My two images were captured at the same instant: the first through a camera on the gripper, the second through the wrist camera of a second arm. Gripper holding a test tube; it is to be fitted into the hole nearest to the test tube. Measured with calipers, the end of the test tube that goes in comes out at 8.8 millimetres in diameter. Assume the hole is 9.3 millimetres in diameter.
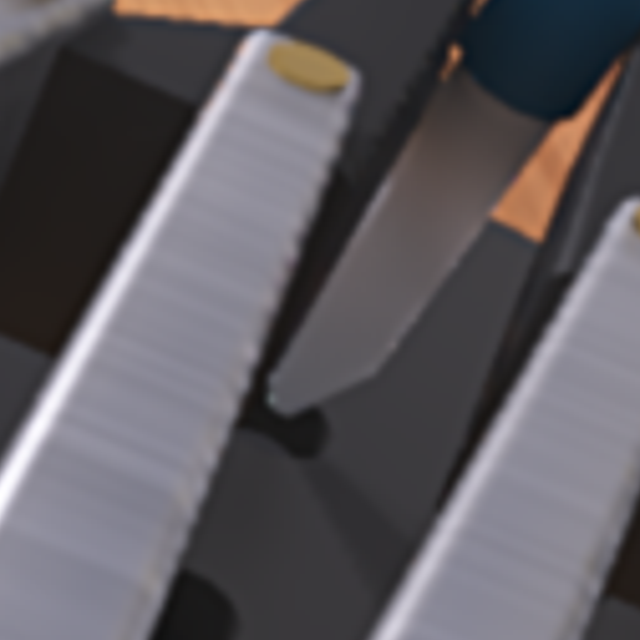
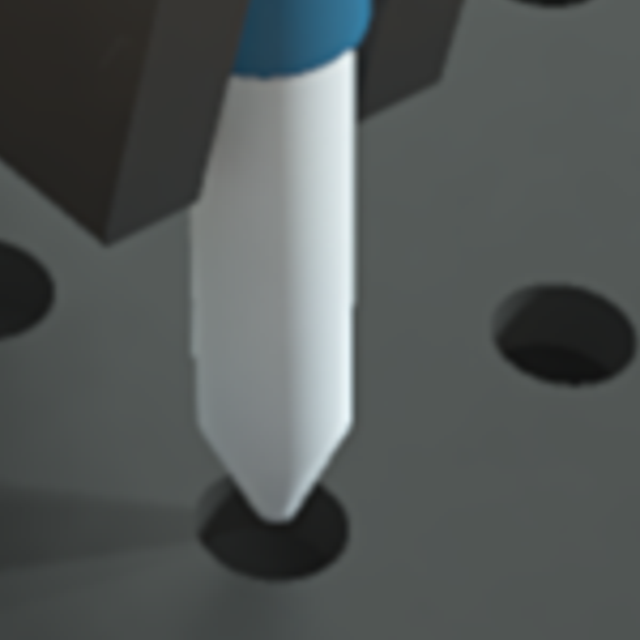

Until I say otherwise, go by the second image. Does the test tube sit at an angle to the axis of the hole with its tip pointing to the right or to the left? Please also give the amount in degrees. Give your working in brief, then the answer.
Tip at (275, 506)
30 mm back along its center line: (268, 115)
If it were straight, that would be at (331, 117)
The difference has a component of 62.6 px to the left
At about 18.78 px/mm, that's 62.6 / 18.78 = 3.3 mm
Its top leans asin(3.3 / 30) = 6° that way, so its tip points to the right
Answer: Right, 6°
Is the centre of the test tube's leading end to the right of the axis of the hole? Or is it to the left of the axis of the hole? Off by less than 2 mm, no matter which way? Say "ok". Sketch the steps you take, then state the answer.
Tip at (275, 506), hole at (272, 524)
Gap along the axis ≈ 1.4 mm
Pushed straight in, it lands at (273, 523)
Its miss has a component of 1.2 px to the right
Scale that way ≈ 16.94 px/mm
Offset = 1.2 / 16.94 = 0.1 mm
Answer: ok
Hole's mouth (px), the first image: (276, 418)
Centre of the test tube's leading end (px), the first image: (282, 404)
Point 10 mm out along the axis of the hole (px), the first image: (330, 323)
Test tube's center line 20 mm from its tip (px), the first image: (407, 230)
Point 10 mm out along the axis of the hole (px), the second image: (289, 403)
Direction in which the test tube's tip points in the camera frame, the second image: [0.00, 0.65, 0.76]
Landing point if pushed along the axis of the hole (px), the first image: (275, 417)
